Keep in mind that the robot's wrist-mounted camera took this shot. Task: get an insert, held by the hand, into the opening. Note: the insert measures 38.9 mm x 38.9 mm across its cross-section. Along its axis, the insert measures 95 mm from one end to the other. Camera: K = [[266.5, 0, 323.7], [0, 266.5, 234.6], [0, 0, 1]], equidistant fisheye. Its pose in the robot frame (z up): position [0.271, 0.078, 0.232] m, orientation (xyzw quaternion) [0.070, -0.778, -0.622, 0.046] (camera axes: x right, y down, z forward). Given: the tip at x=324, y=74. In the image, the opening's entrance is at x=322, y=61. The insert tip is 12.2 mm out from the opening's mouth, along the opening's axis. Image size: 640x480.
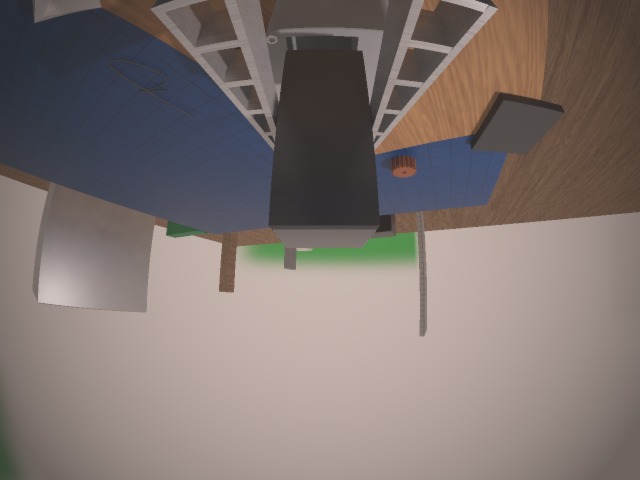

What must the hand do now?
Shift the insert 1.1 mm to the left. Then slide it straight in.
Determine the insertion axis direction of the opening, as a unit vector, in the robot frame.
[0.00, 0.00, -1.00]
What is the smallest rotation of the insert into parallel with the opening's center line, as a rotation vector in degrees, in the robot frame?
[0, 1, 0]
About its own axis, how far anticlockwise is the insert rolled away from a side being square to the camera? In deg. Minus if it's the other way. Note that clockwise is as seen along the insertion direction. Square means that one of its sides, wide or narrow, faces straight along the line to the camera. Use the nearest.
0
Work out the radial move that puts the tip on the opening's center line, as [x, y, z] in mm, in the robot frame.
[1.1, 0.6, 0.0]
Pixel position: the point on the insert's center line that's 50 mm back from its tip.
x=324, y=145
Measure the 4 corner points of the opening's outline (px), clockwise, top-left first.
x=285, y=37, x=358, y=36, x=353, y=84, x=292, y=84
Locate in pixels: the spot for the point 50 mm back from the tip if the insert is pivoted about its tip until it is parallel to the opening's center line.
x=322, y=145
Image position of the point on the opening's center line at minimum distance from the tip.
x=322, y=74
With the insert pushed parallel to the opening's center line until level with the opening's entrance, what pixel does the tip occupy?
x=324, y=61
